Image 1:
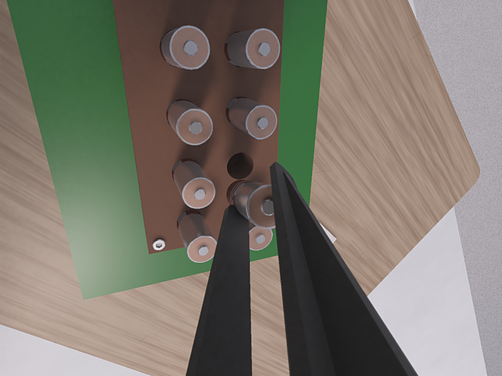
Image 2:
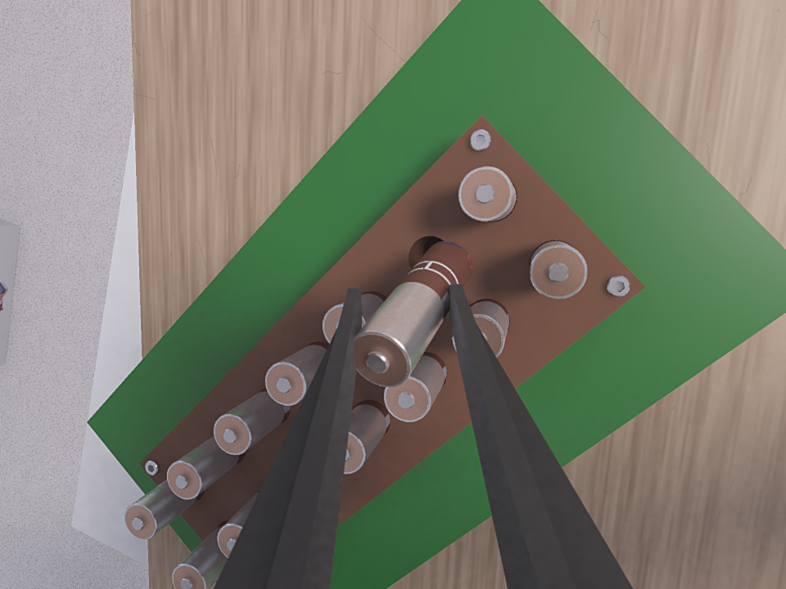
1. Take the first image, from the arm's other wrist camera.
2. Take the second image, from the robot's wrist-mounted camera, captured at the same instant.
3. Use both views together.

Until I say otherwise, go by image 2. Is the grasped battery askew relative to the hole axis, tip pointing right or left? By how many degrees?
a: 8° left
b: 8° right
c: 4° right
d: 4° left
b
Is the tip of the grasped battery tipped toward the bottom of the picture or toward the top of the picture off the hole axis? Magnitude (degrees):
Up, 20°
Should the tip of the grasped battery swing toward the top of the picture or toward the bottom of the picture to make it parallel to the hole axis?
Down
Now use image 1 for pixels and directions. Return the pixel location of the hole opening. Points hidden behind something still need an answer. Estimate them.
[240, 166]
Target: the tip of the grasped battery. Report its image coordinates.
[241, 194]
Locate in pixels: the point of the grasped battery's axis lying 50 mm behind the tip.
[268, 207]
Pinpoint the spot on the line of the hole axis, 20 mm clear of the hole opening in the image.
[254, 179]
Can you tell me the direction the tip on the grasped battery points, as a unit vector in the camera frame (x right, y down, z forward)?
[-0.20, -0.06, 0.98]
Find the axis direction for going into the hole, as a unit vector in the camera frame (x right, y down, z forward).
[-0.36, -0.37, 0.86]
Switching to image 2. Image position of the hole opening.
[429, 258]
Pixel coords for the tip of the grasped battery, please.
[448, 263]
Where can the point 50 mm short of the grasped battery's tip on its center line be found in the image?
[378, 360]
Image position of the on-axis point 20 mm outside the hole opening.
[416, 262]
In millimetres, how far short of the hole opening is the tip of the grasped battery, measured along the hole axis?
19.7 mm
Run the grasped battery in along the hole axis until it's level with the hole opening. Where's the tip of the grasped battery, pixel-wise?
[458, 258]
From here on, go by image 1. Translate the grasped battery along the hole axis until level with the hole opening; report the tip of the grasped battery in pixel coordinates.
[228, 180]
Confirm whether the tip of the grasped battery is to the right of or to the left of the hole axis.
Left
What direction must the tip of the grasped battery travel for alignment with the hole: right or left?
Right
